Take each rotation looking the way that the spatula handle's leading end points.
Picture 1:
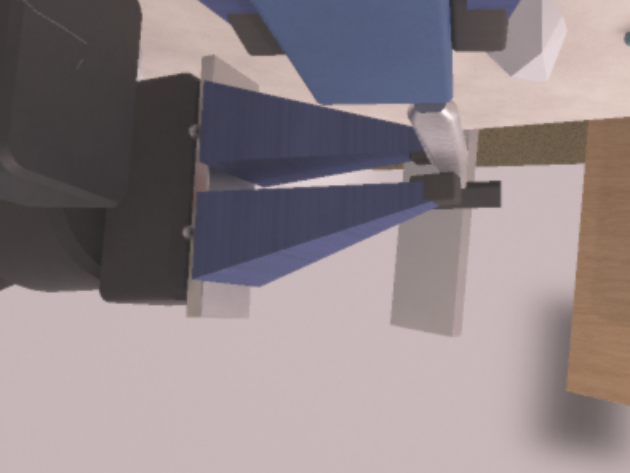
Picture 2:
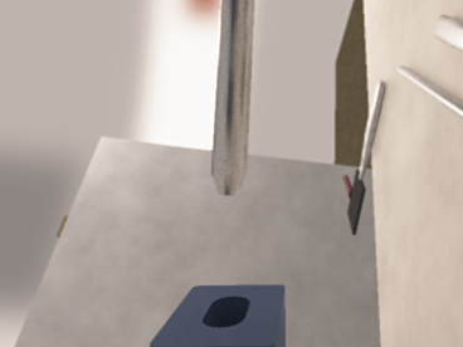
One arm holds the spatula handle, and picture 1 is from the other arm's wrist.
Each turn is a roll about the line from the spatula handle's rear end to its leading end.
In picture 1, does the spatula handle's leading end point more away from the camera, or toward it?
toward
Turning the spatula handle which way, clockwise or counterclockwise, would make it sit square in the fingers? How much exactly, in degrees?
0°
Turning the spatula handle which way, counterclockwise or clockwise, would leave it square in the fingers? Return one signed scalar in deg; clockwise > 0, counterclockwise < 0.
0
